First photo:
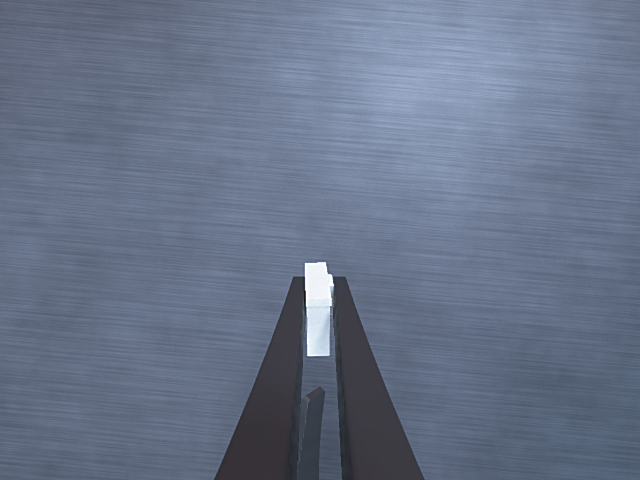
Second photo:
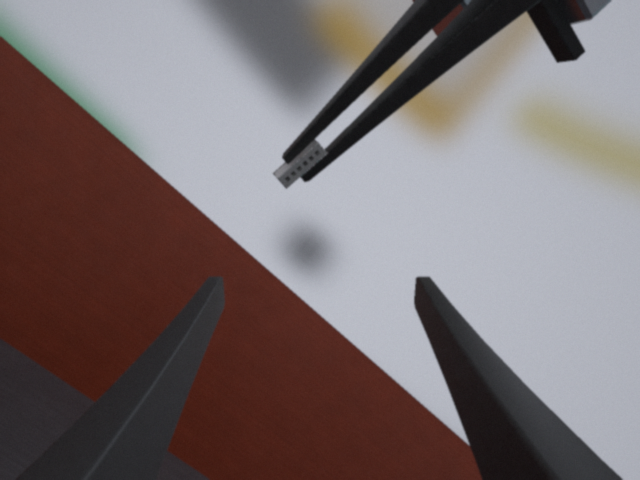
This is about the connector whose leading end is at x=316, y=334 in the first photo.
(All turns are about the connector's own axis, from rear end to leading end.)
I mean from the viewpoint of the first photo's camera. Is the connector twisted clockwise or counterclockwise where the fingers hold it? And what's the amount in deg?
counterclockwise, 3°
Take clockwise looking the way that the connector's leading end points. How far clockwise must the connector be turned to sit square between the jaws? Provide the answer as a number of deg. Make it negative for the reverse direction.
3
